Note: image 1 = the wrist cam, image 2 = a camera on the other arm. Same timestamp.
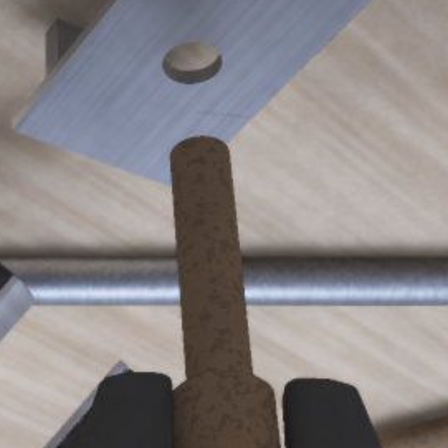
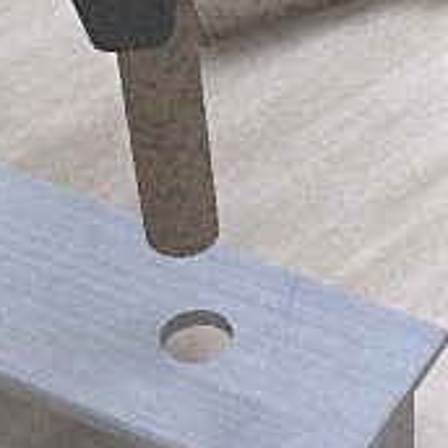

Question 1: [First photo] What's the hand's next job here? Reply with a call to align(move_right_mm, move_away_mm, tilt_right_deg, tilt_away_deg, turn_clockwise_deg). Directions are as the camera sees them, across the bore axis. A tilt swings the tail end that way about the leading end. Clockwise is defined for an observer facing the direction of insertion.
align(0.1, 0.0, 0, 0, 0)
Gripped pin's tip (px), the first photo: (199, 155)
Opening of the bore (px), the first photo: (192, 63)
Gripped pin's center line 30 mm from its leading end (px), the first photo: (222, 407)
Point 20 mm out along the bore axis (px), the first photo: (205, 208)
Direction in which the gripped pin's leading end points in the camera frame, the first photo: [-0.04, -0.82, 0.57]
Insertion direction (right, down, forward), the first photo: [-0.04, -0.82, 0.57]
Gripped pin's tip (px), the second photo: (182, 231)
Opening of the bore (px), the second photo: (196, 336)
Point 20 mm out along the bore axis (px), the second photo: (174, 170)
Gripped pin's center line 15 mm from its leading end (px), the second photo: (163, 96)
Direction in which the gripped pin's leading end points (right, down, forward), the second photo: [-0.02, 0.69, 0.72]
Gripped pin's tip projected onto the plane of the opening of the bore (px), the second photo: (196, 337)
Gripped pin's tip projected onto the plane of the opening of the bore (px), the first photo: (191, 63)
